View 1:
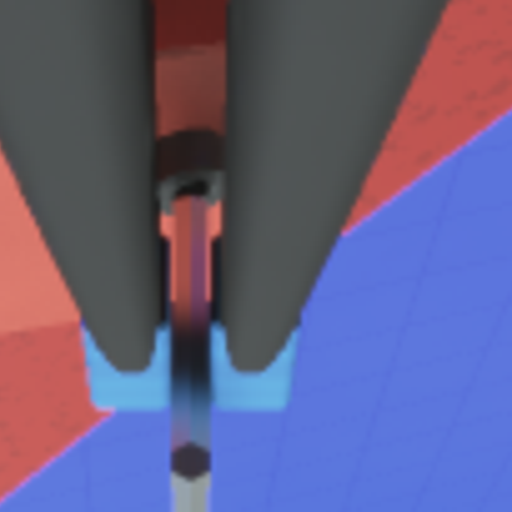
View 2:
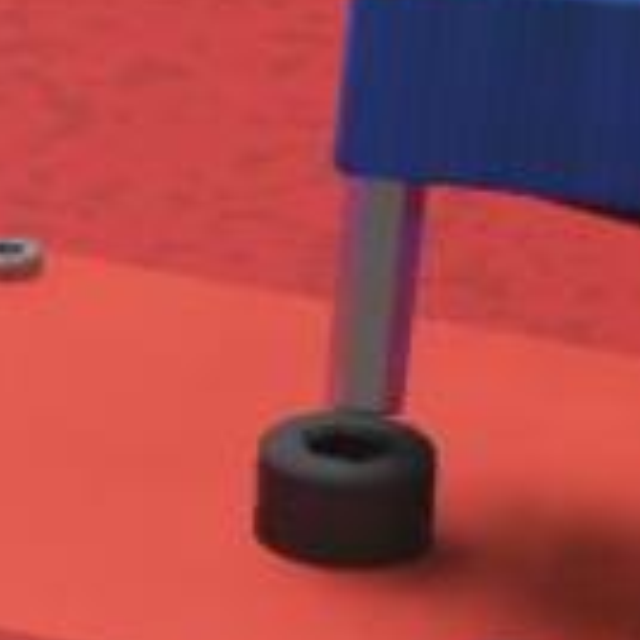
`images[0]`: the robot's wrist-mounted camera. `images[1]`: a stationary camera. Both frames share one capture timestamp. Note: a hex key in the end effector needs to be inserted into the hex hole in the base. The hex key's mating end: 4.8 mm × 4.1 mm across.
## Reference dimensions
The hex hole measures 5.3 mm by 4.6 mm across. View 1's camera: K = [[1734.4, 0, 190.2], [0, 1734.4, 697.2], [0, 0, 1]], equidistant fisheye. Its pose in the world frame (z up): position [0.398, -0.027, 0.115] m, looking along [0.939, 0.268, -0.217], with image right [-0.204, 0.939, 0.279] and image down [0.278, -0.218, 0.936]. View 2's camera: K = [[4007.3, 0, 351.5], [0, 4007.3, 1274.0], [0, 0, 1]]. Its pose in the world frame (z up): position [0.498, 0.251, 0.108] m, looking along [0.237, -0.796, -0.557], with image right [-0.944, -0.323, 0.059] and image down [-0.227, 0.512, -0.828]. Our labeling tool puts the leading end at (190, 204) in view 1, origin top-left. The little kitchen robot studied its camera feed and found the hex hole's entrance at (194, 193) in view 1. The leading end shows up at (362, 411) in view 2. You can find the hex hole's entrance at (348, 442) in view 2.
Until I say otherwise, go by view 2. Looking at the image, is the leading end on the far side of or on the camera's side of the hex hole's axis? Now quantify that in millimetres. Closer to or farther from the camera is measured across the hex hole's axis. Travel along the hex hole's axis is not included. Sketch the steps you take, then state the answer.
View 2: leading end at (362, 411), hex hole at (348, 442)
View 1: leading end at (190, 204), hex hole at (194, 193)
Let g be the gap along the axis, d the offset away from view 2's camera, and s the offset to the right in view 2
s ≈ 0.7 mm
In view 2 it looks 1.8 mm out along the axis: 0.93 g + 0.38 d = 1.8
In view 1 it looks -0.8 mm across the axis (right is positive): -1.0 d + 0.07 s = -0.8
Solving: g = 1.6 mm, d = 0.8 mm
Answer: far side, 0.8 mm
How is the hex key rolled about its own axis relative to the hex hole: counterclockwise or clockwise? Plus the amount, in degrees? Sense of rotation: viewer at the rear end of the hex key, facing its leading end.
Unclear from this view: somewhere between 1° clockwise and 27° counterclockwise. I'd look again from closer, or from another side.
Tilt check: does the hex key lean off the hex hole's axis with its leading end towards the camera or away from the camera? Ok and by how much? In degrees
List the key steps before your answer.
If it were straight, the hex key would be seen about 68° from end-on
It's seen about 84° from end-on
Its rear end leans 84 - 68 = 16° away from the camera, so its leading end points towards the camera
Answer: towards, 16°
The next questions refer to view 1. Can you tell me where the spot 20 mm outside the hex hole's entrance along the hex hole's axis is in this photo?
(243, 341)
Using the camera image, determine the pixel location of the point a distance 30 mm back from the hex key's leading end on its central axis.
(190, 441)
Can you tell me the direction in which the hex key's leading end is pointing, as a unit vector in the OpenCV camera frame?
[0.00, -0.97, 0.24]
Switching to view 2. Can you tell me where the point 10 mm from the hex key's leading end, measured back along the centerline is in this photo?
(380, 237)
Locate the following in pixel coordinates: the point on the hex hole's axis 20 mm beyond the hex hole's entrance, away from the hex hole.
(369, 106)
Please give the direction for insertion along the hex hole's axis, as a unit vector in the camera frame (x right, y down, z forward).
[-0.06, 0.83, 0.56]
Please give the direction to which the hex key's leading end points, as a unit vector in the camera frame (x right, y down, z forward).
[-0.10, 0.95, 0.31]
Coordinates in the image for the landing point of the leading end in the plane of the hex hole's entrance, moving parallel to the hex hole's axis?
(360, 438)
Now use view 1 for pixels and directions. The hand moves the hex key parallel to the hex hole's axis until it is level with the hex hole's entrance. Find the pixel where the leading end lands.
(186, 192)
